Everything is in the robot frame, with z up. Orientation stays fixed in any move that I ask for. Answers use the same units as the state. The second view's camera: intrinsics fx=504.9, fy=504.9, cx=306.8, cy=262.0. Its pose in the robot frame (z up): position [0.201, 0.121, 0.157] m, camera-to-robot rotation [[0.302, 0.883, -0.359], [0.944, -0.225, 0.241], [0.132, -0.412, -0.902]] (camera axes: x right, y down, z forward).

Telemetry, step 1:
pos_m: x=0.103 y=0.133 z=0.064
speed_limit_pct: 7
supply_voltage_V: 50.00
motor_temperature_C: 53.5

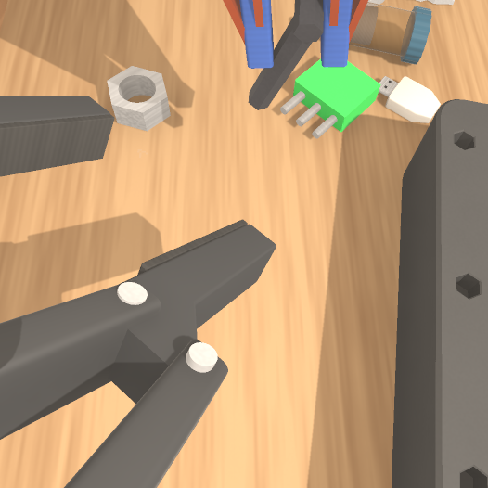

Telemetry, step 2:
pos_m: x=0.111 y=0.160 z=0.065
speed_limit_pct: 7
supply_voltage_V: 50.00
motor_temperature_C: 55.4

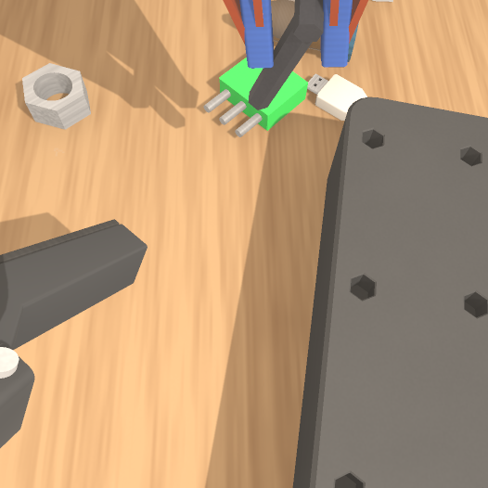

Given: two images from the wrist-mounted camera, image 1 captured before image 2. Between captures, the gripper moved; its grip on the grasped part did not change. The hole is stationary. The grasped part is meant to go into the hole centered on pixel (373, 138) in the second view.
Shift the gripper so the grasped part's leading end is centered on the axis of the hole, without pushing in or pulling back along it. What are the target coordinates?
x=0.124 y=0.193 z=0.065
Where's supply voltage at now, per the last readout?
50.00 V
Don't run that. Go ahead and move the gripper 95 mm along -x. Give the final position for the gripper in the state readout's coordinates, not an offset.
x=0.016 y=0.160 z=0.065
